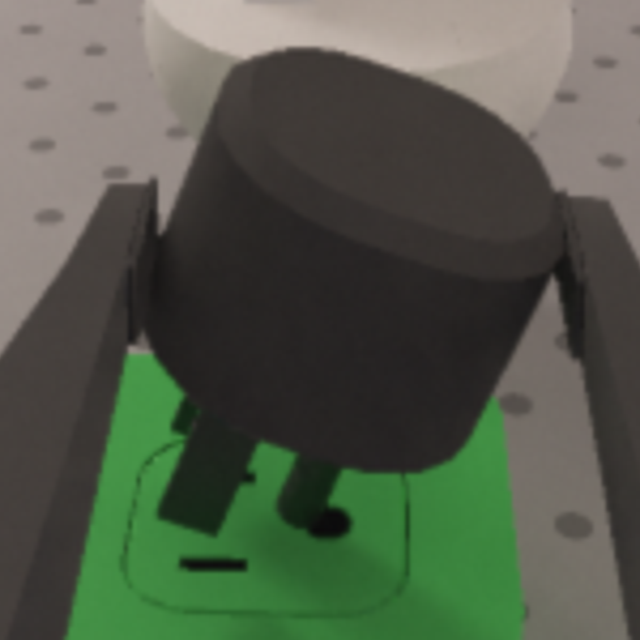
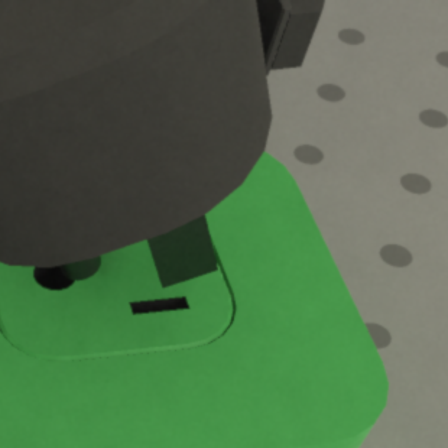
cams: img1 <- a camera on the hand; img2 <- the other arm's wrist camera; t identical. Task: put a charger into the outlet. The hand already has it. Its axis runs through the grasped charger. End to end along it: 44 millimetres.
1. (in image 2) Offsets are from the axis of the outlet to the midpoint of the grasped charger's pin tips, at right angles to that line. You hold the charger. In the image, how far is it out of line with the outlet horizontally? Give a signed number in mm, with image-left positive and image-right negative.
-2.6 mm
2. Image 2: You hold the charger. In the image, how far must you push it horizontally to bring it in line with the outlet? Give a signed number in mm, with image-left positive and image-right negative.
+2.6 mm
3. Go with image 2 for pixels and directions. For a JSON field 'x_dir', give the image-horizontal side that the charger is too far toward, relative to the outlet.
right
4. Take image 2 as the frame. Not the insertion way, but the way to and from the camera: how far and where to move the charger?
1.1 mm closer to the camera
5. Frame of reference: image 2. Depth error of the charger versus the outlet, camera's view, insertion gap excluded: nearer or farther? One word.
farther
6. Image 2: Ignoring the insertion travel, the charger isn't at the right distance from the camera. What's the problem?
It's too far from the camera.
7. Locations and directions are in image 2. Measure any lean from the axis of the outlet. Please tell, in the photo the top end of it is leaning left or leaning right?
left
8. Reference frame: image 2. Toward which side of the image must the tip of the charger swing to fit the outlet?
Left
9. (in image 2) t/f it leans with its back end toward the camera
true
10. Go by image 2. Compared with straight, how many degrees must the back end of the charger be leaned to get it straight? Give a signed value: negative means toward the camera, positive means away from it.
+7.7°
